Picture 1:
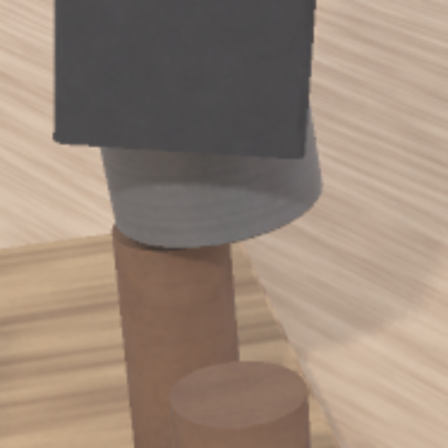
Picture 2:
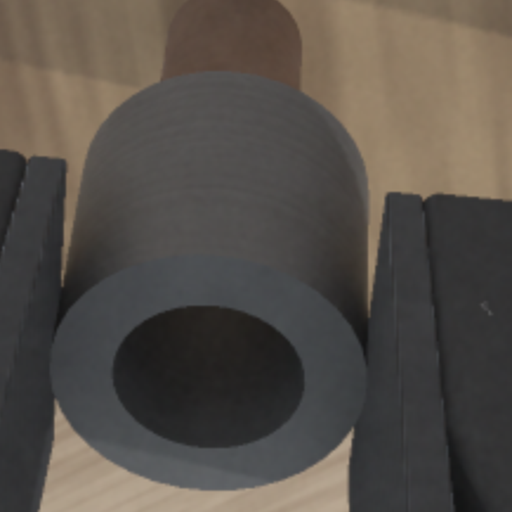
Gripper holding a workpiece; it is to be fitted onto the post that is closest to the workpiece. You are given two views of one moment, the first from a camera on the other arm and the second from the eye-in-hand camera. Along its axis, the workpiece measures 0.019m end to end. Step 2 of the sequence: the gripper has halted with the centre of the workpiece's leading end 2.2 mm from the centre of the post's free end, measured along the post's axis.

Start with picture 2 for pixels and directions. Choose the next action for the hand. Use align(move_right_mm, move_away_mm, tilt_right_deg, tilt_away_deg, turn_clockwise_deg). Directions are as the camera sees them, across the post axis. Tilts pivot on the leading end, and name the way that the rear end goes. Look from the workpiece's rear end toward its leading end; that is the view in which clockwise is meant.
align(-0.4, 4.8, 0, -5, 0)
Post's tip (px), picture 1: [170, 226]
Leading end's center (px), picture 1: [219, 203]
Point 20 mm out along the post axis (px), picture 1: [151, 21]
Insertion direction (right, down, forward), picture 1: [0.06, 0.90, 0.44]
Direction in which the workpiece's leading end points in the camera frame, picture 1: [0.15, 0.89, 0.43]
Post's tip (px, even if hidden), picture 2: [216, 229]
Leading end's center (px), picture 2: [226, 189]
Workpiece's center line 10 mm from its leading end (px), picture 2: [217, 283]
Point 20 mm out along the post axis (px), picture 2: [200, 402]
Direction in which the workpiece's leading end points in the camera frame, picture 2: [0.01, -0.68, 0.73]
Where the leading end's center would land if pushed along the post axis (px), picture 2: [227, 172]
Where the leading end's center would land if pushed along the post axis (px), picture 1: [220, 225]
